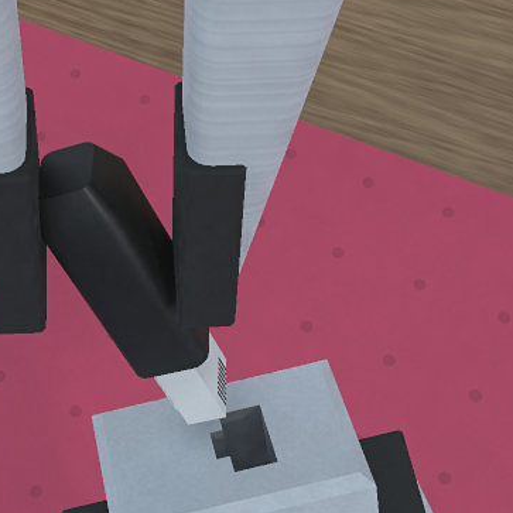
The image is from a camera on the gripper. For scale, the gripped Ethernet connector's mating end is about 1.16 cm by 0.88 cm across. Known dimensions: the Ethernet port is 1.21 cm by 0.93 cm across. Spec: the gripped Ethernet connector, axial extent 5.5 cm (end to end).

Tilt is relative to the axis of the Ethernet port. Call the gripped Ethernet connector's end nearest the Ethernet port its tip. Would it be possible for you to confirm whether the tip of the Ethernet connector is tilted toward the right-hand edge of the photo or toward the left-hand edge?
It is tilted toward the right-hand edge.

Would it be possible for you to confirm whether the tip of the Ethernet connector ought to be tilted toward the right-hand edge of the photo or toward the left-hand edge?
It ought to be tilted toward the left-hand edge.

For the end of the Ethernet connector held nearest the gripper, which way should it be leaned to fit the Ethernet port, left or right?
right

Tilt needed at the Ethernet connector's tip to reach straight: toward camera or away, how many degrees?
Toward, 2.0°

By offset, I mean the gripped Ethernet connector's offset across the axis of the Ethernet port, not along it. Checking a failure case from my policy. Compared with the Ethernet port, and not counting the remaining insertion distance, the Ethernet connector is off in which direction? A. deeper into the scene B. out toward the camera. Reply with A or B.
A

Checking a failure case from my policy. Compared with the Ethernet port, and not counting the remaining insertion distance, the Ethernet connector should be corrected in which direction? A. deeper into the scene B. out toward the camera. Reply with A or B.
B

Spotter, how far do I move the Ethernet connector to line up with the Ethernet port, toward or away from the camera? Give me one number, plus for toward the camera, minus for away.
+7.3 mm

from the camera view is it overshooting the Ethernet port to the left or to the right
to the left

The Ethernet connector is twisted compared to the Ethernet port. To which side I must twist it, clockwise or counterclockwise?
Counterclockwise
